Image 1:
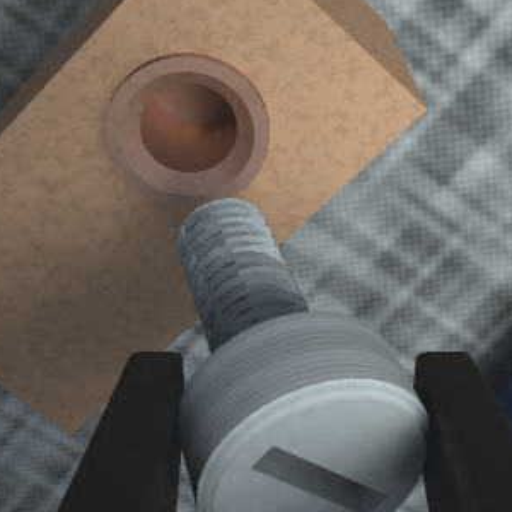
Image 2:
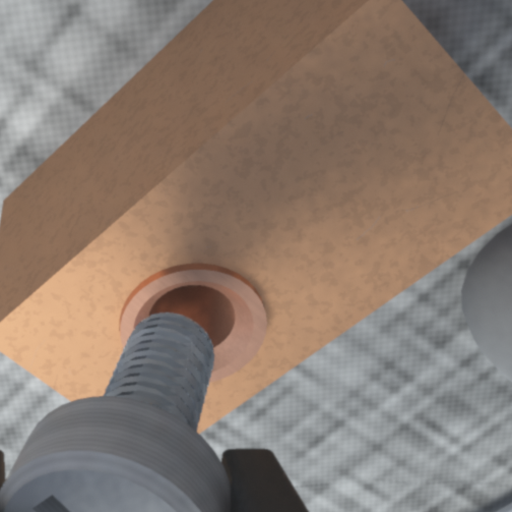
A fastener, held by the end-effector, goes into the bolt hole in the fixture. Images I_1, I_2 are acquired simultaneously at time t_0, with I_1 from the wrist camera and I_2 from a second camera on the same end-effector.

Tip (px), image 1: (221, 235)
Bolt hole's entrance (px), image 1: (187, 135)
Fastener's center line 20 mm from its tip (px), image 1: (276, 371)
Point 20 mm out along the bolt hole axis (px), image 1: (172, 219)
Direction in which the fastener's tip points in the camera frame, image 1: [-0.28, -0.47, 0.84]
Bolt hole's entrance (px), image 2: (193, 329)
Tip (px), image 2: (171, 349)
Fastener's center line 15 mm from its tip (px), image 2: (143, 429)
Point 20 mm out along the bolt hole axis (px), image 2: (213, 447)
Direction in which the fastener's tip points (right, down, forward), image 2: [0.28, -0.39, 0.88]
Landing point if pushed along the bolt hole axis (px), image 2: (163, 288)
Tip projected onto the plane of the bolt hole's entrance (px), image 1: (224, 186)

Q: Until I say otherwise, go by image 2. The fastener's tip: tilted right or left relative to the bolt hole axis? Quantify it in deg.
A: 14 degrees right

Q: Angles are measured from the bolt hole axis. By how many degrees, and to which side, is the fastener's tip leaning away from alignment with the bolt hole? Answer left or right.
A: 14 degrees, right

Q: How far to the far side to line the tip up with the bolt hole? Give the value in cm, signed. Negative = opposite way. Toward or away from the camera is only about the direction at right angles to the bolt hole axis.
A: 0.71

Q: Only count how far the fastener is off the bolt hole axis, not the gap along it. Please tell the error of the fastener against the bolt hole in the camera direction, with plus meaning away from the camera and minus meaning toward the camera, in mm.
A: -7.1 mm

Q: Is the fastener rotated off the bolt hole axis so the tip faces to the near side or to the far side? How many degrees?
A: 11 degrees to the far side

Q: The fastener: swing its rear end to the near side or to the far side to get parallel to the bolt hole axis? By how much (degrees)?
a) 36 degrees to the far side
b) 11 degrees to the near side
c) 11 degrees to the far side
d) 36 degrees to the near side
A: c

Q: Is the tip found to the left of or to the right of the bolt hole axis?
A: Left

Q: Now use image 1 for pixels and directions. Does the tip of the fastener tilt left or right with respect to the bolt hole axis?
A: Left

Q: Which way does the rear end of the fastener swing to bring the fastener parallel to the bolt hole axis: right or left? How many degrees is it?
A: 17 degrees left
